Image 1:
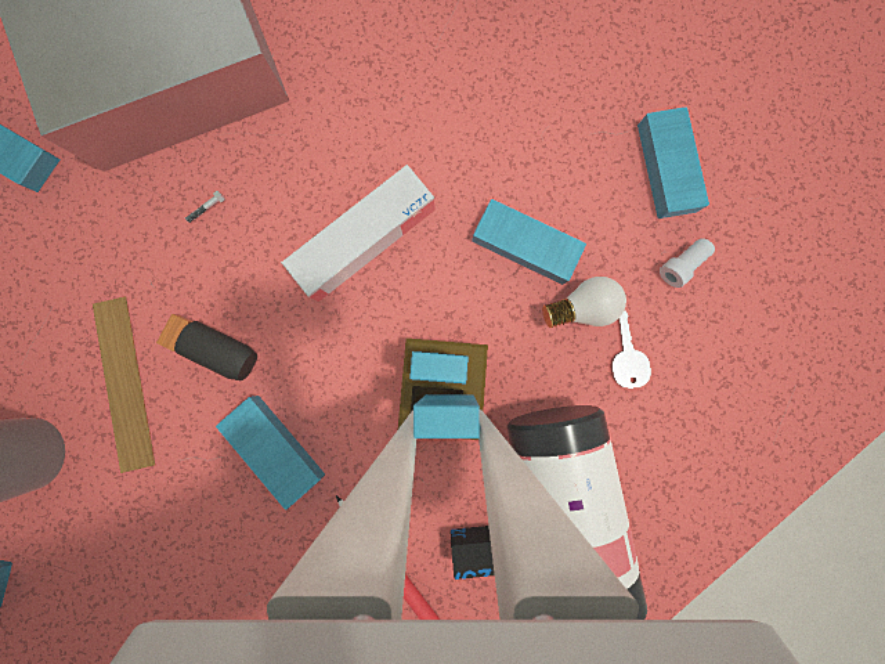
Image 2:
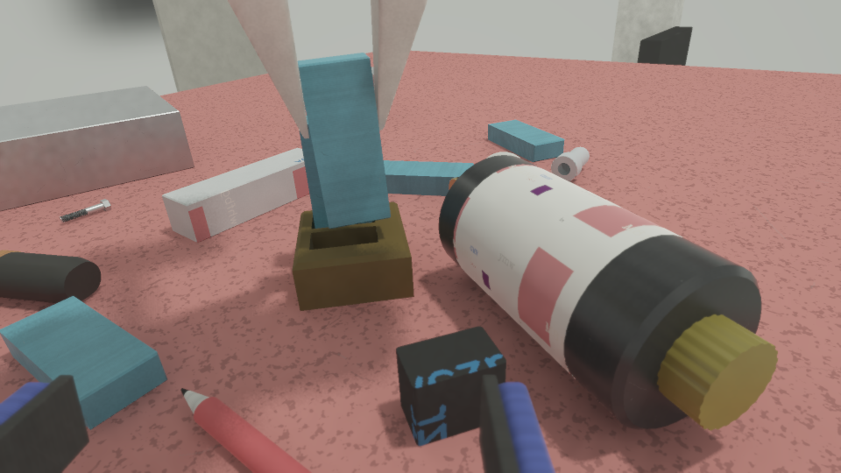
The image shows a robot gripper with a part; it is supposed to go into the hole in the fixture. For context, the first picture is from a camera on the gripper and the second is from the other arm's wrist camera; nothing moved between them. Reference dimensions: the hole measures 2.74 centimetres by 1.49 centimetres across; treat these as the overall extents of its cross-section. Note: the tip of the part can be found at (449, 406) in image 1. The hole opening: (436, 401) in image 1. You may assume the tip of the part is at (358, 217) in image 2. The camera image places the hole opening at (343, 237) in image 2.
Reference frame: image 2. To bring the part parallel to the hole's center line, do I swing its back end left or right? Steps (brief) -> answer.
Tip at (358, 217)
50 mm back along its center line: (337, 91)
If it were straight, that would be at (343, 90)
The difference has a component of 6.0 px left
At about 2.84 px/mm, that's 6.0 / 2.84 = 2.1 mm
Its back end leans asin(2.1 / 50) = 2° that way, so its tip points right
Answer: Right
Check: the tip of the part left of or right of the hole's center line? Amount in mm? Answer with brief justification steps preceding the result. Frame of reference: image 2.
Tip at (358, 217), hole at (343, 237)
Gap along the axis ≈ 8.6 mm
Pushed straight in, it lands at (360, 236)
Its miss has a component of 17.1 px right
Scale that way ≈ 2.46 px/mm
Offset = 17.1 / 2.46 = 7.0 mm
Answer: Right, 7.0 mm
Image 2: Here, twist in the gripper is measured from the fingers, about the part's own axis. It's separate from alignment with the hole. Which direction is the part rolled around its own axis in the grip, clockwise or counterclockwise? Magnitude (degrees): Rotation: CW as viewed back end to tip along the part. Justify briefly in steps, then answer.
Across its tip, its midline runs from (329, 222) to (387, 212)
Square in the fingers, that would run from (329, 222) to (387, 212)
So it's rolled about 0°
Answer: 0°
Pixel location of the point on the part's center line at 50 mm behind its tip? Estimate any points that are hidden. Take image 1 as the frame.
(446, 418)
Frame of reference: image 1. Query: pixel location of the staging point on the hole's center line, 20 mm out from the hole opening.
(436, 405)
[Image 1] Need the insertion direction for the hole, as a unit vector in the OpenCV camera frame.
[0.00, 0.08, 1.00]
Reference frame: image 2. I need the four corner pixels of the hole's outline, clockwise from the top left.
(310, 232), (375, 225), (378, 242), (309, 249)
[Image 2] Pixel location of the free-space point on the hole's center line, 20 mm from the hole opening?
(337, 192)
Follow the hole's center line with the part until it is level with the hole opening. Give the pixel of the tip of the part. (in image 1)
(449, 404)
